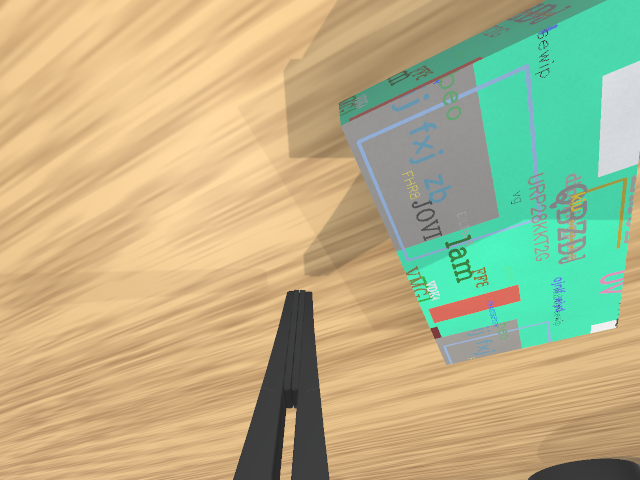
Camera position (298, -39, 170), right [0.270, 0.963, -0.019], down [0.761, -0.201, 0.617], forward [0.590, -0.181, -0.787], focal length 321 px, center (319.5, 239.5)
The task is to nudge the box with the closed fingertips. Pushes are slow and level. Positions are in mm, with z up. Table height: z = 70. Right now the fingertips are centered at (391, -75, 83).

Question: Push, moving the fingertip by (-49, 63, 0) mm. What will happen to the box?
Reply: It slides, and turns clockwise by about 25° (seen from above).
